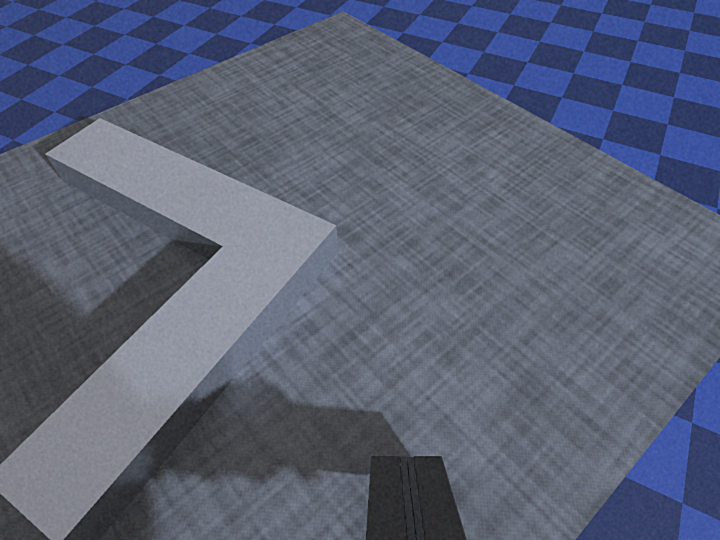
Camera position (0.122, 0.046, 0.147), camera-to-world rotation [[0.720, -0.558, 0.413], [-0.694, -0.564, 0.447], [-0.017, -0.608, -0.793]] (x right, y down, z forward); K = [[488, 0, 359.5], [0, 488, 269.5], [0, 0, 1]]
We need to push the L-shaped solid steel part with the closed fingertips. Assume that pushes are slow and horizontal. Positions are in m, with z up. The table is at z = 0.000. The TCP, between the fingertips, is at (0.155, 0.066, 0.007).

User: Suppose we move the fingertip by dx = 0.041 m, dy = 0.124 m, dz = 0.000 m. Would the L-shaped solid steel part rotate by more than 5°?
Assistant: Yes.
